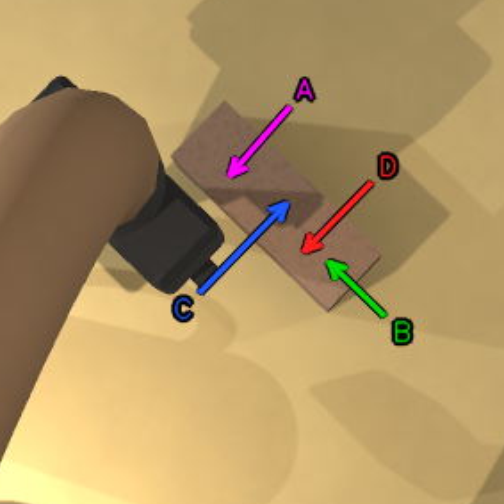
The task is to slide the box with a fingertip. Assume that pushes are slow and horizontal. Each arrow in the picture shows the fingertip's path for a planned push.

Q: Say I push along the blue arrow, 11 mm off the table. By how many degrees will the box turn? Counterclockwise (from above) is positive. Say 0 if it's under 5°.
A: 0
